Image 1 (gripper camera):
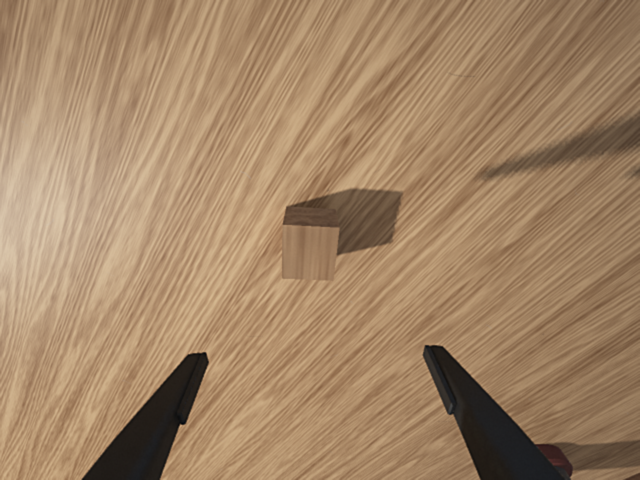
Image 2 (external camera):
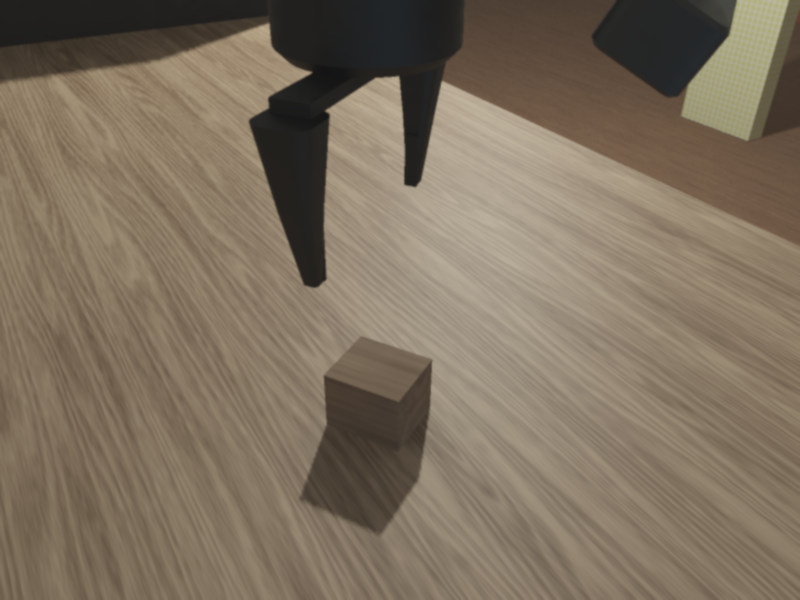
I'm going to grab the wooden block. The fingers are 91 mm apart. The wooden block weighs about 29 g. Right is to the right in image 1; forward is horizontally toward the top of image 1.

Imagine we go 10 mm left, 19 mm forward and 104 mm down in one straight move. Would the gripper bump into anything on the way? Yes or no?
No
